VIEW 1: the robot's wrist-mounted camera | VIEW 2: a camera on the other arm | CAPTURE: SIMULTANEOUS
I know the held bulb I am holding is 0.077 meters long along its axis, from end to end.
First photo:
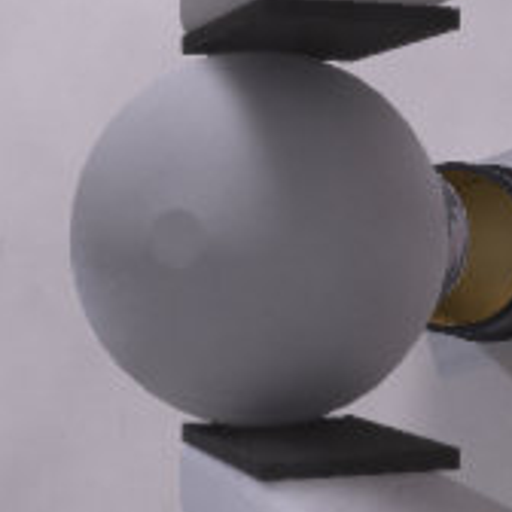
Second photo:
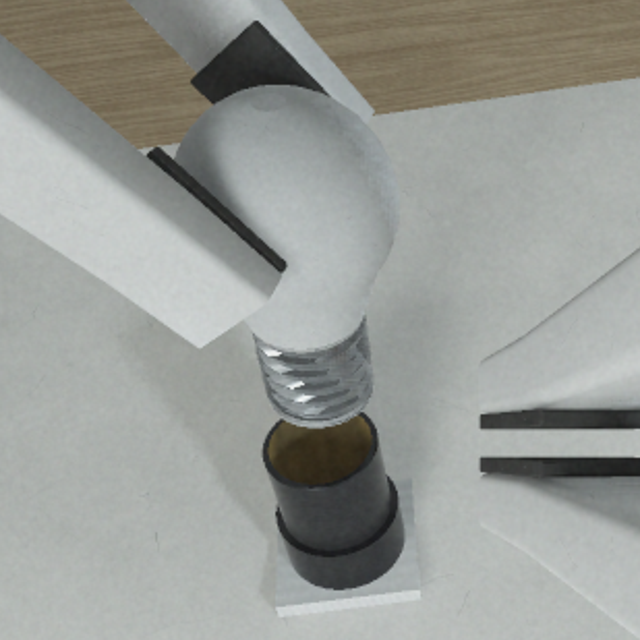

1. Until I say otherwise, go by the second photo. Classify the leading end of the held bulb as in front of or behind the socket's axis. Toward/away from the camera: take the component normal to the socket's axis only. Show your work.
The second photo: leading end at (321, 391), socket at (320, 443)
The first photo: leading end at (393, 238), socket at (452, 248)
Let g be the gap along the axis, d the offset away from the second photo's camera, and s the offset to the right in the second photo
s ≈ 3.7 mm
In the second photo it looks 12.0 mm out along the axis: 0.66 g + 0.75 d - 0.01 s = 12.0
In the first photo it looks 9.4 mm out along the axis: 0.23 g - 0.6 d + 0.77 s = 9.4
Solving: g = 21.3 mm, d = -2.7 mm
Final answer: in front
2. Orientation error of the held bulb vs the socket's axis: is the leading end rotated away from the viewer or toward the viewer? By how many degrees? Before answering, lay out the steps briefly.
If it were straight, the held bulb would be seen about 44° from end-on
It's seen about 46° from end-on
Its rear end leans 46 - 44 = 2° away from the viewer, so its leading end points toward the viewer
Final answer: toward, 2°
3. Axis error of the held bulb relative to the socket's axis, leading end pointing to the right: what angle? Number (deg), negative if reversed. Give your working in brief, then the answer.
Leading end at (321, 391)
50 mm back along its center line: (290, 221)
If it were straight, that would be at (279, 227)
The difference has a component of 12.2 px to the right
At about 4.94 px/mm, that's 12.2 / 4.94 = 2.5 mm
Its rear end leans asin(2.5 / 50) = 3° that way, so its leading end points to the left
Final answer: -3
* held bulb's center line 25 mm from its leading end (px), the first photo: (340, 238)
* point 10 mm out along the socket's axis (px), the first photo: (439, 245)
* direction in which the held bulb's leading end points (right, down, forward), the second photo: [-0.03, 0.67, 0.74]
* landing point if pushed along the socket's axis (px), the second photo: (336, 448)
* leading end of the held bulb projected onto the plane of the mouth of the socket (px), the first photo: (426, 243)
